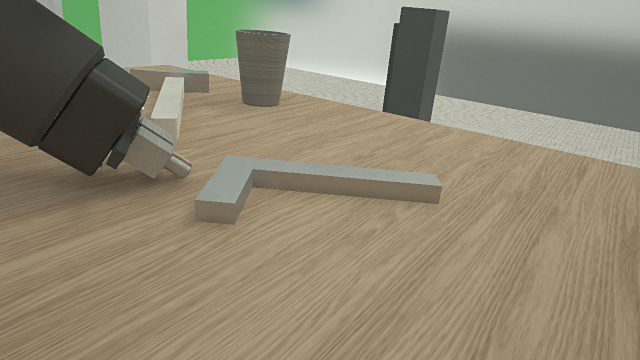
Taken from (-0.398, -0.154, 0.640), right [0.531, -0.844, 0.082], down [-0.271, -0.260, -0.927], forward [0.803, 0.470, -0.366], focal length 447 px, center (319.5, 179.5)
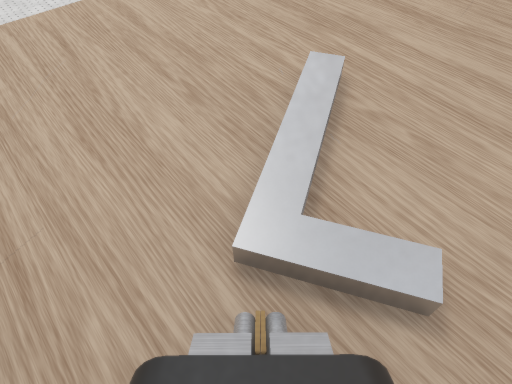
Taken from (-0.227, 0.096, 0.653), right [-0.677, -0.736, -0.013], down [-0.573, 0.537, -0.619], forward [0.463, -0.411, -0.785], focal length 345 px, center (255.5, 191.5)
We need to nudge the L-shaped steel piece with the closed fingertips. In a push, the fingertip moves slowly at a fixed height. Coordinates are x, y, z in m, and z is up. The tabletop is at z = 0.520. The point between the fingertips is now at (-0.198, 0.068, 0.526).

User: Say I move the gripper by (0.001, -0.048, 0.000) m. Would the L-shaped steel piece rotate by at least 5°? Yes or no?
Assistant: Yes
